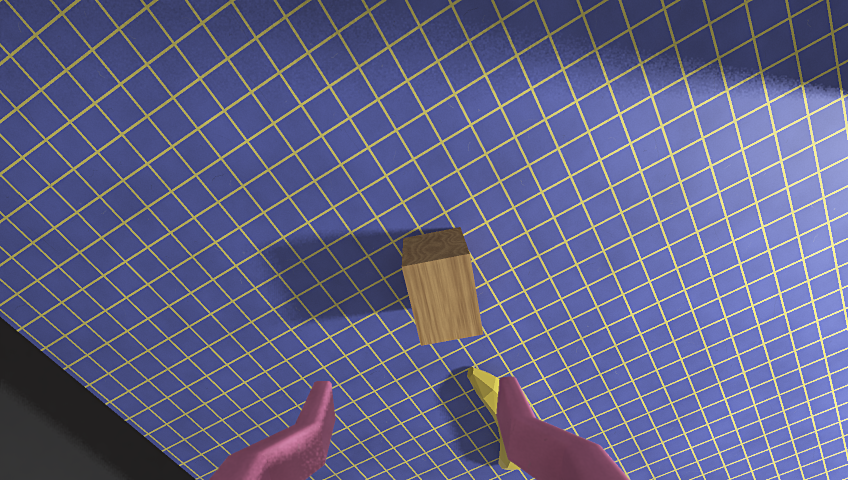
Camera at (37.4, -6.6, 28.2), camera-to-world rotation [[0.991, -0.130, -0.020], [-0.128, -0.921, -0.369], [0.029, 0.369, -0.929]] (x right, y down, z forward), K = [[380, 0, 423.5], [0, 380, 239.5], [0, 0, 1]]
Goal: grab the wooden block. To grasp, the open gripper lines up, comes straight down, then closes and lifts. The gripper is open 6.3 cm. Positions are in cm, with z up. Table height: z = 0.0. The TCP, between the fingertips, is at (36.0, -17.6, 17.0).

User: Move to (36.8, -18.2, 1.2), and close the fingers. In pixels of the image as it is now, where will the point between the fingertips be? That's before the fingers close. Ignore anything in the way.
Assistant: (424, 249)

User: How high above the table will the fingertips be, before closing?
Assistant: 1.2 cm

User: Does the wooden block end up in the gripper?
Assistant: No
